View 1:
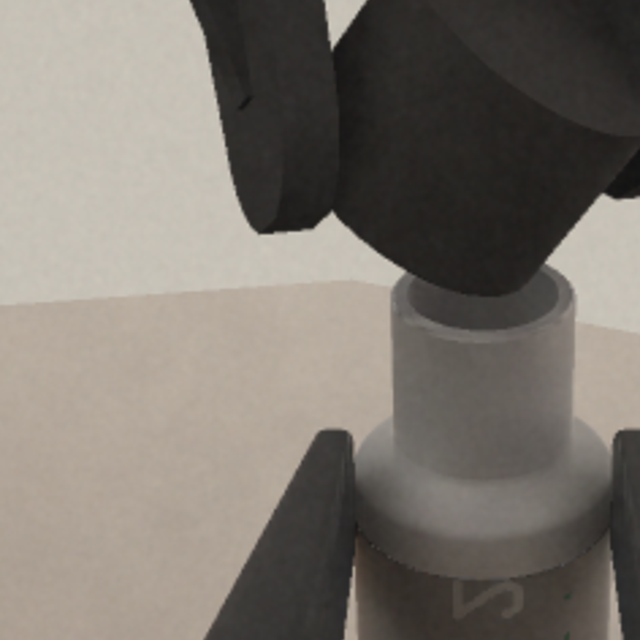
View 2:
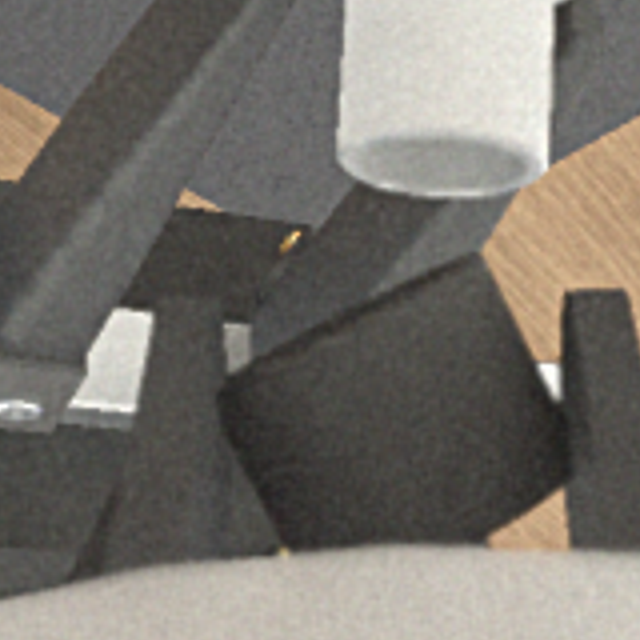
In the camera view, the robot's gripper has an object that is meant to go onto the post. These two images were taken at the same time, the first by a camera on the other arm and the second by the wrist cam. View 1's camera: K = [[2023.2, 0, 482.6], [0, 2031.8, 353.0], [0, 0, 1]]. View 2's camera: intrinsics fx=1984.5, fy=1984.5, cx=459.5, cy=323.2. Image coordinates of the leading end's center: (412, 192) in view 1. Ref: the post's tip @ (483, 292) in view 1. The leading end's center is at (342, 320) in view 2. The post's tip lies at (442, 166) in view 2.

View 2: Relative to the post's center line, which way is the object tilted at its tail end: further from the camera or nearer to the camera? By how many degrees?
further, 18 degrees
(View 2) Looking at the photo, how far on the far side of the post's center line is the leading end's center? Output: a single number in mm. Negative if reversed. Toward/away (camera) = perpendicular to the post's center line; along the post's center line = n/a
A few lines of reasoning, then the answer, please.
View 2: leading end at (342, 320), post at (442, 166)
View 1: leading end at (412, 192), post at (483, 292)
Let g be the gap along the axis, d the offset away from view 2's camera, and s the offset to the right in view 2
s ≈ -5.8 mm
In view 2 it looks 9.9 mm out along the axis: 0.95 g + 0.31 d + 0.01 s = 9.9
In view 1 it looks 6.6 mm out along the axis: 0.88 g - 0.45 d + 0.16 s = 6.6
Solving: g = 9.7 mm, d = 2.3 mm
Answer: 2.3
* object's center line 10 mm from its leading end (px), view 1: (496, 81)
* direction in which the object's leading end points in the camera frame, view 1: [-0.56, 0.67, 0.49]
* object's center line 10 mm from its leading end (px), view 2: (415, 462)
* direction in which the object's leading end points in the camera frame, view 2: [-0.45, -0.89, -0.09]
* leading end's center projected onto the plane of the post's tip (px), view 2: (350, 172)
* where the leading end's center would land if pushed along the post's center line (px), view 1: (414, 320)
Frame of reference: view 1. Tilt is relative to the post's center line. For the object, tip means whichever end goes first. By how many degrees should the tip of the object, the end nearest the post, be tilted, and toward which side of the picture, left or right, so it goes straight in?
34° to the right
